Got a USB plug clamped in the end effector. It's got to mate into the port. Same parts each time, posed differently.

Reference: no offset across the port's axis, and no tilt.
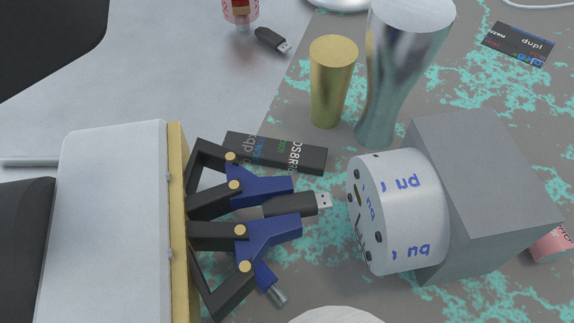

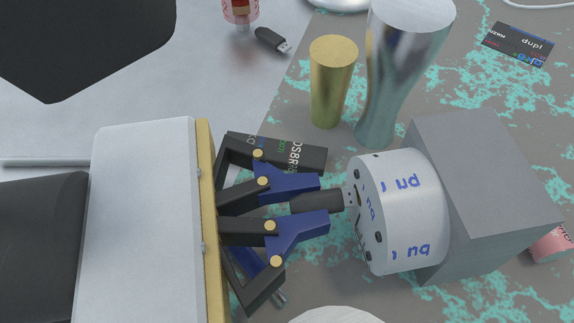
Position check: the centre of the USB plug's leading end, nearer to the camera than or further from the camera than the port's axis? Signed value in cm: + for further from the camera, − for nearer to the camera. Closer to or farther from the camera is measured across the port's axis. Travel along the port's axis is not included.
0.14
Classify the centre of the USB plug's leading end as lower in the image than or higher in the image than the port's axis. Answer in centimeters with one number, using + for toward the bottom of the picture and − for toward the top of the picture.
0.08
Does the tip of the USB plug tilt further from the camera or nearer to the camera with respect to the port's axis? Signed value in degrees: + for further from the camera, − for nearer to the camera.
0
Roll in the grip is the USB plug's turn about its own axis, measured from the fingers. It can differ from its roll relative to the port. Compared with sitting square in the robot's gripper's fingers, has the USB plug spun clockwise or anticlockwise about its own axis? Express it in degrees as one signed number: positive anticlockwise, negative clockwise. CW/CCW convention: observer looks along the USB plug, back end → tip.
-28

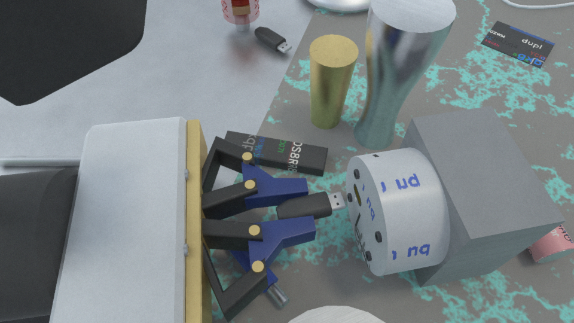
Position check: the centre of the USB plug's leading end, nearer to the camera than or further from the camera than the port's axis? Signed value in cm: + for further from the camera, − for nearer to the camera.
0.22
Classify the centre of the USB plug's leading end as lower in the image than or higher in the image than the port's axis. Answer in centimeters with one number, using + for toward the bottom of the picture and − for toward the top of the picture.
0.10
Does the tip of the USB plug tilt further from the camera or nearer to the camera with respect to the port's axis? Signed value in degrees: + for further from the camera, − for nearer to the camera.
1
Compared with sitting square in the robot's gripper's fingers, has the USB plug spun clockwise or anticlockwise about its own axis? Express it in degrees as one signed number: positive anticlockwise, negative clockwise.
-3

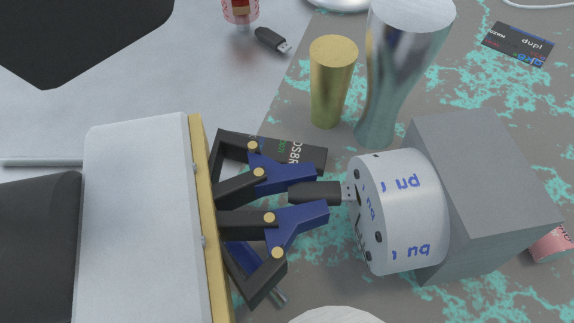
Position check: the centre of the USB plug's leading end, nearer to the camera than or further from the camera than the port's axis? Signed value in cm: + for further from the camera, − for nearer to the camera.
-0.08
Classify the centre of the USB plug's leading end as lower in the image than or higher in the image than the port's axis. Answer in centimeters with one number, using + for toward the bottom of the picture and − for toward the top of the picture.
-0.11
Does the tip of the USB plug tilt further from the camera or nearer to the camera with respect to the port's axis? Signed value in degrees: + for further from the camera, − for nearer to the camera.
-5
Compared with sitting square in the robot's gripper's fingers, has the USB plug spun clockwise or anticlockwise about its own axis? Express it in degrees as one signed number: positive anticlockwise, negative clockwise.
0

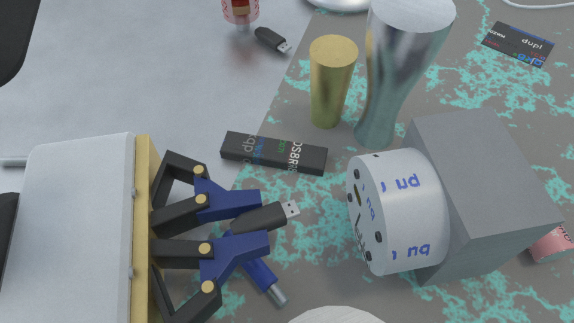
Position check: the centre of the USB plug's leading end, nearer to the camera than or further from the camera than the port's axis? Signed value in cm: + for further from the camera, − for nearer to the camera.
0.17
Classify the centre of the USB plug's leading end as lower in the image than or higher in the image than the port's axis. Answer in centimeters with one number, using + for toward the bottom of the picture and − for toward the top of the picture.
0.07
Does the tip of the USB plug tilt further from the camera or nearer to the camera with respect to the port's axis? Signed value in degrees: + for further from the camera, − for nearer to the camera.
6
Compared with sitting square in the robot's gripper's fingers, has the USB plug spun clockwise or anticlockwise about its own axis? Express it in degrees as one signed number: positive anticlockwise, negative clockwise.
0

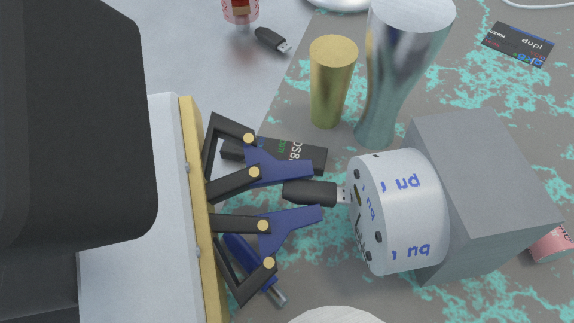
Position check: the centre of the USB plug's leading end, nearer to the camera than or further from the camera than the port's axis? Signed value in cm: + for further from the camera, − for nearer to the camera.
0.00
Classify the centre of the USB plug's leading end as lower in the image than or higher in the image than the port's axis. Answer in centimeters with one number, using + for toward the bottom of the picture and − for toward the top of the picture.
0.00
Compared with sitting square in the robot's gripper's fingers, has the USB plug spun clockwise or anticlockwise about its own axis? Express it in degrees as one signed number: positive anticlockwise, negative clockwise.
15

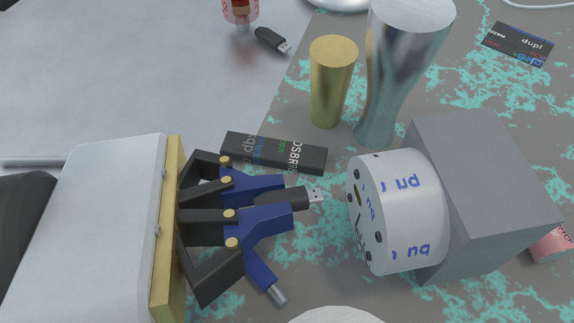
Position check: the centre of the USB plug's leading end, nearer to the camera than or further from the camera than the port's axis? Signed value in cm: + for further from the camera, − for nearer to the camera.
0.06
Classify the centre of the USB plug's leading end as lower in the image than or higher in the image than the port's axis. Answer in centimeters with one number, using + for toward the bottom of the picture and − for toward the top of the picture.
-0.29
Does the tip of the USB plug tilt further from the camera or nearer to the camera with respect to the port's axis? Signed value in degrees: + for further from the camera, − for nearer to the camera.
1
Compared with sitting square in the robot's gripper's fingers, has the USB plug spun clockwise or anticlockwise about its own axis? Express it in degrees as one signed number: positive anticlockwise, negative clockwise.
-2
